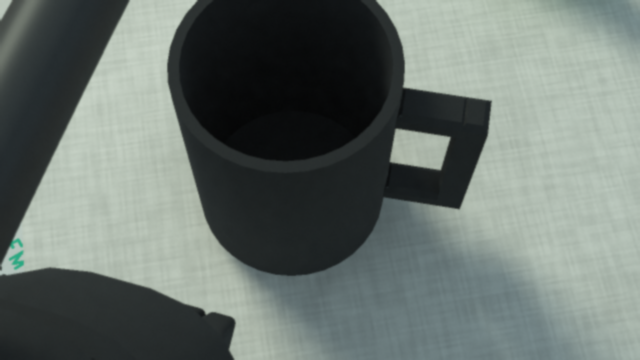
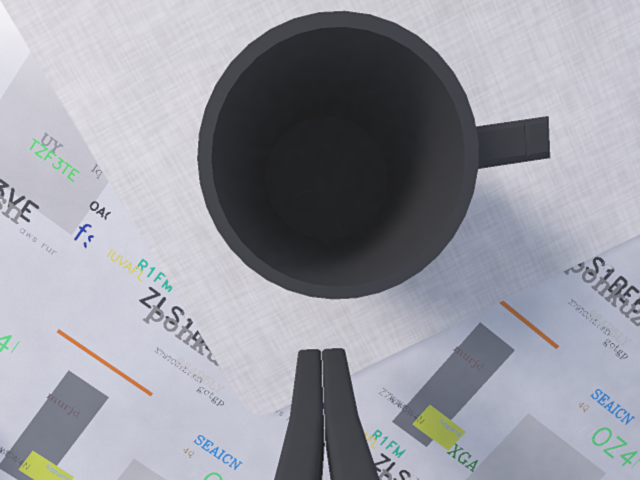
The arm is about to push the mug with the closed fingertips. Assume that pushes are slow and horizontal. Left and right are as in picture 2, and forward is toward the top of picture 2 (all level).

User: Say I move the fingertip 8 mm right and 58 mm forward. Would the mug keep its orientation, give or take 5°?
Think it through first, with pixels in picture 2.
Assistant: The push goes from (322, 366) to (342, 227).
In picture 2, it goes mostly up.
The center of mass is at (345, 173).
The push's line passes through the center of mass.
Pushing up, through the center of mass, slides it with almost no turn.
Answer: Yes

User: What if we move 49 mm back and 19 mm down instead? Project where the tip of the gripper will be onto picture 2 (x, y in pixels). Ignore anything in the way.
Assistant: (321, 440)

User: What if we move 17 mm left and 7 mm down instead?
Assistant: (282, 359)

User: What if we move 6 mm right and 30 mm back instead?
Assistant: (335, 433)

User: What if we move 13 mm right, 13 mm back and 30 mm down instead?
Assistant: (347, 359)

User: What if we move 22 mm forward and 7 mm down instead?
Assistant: (321, 310)
